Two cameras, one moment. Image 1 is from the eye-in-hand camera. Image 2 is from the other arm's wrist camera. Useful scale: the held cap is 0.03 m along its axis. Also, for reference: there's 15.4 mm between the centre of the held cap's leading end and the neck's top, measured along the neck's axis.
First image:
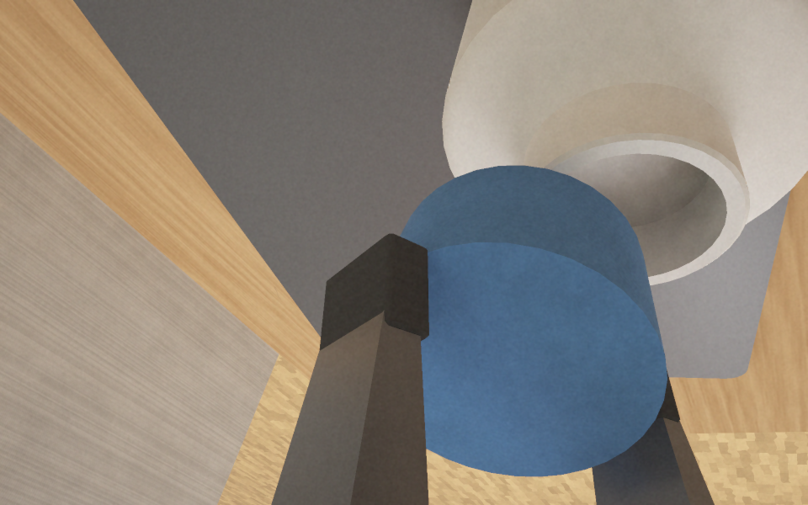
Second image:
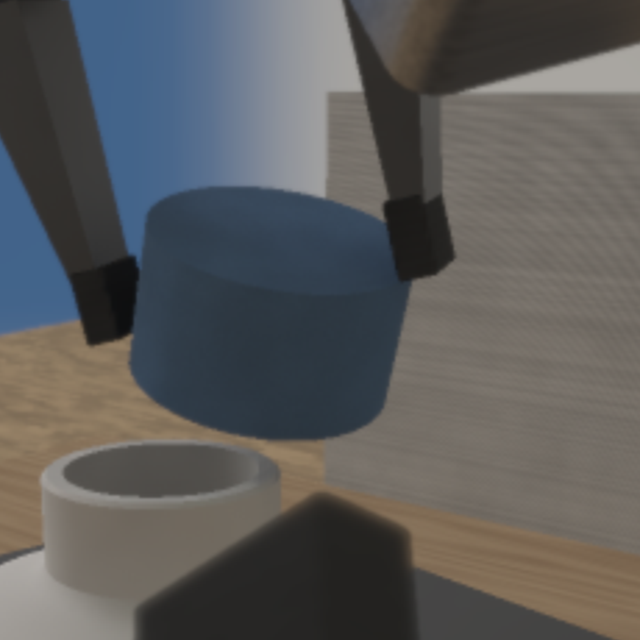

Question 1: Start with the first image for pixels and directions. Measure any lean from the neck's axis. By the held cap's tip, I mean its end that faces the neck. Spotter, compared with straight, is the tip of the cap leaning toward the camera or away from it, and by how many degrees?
Away from the camera, 17°
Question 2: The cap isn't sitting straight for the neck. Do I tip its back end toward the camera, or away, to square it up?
Away
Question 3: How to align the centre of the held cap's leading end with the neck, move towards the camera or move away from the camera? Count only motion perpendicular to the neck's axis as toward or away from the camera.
towards
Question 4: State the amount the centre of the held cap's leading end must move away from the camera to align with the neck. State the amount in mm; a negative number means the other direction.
-1.1
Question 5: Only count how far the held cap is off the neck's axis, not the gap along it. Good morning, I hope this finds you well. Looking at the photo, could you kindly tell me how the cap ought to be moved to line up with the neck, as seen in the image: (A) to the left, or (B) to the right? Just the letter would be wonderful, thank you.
B
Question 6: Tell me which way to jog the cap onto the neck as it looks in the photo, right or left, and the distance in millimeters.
Right, 23.5 millimeters
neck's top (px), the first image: (626, 223)
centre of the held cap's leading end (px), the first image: (513, 277)
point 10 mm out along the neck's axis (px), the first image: (629, 257)
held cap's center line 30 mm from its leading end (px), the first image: (498, 373)
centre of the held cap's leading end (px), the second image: (257, 376)
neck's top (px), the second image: (160, 468)
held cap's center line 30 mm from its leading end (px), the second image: (281, 238)
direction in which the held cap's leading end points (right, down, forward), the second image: [-0.13, 0.85, 0.51]
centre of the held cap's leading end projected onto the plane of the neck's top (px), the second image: (258, 449)
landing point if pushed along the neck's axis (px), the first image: (518, 227)
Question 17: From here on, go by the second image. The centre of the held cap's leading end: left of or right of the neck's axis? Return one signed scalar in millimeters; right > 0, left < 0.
19.6
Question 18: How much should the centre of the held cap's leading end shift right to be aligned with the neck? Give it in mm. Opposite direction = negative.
-19.6
